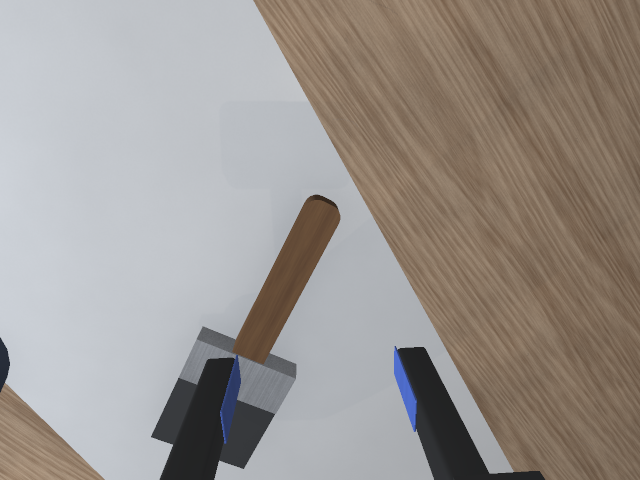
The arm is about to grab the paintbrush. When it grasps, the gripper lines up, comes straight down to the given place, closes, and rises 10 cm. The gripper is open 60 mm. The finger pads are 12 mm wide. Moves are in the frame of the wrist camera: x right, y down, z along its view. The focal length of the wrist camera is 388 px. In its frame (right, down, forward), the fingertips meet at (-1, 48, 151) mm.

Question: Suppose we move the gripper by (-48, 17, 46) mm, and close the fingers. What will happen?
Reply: The fingers miss it, and close on air.

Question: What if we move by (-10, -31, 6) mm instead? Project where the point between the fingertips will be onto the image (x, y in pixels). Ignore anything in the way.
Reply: (291, 283)

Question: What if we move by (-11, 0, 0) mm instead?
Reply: (289, 364)
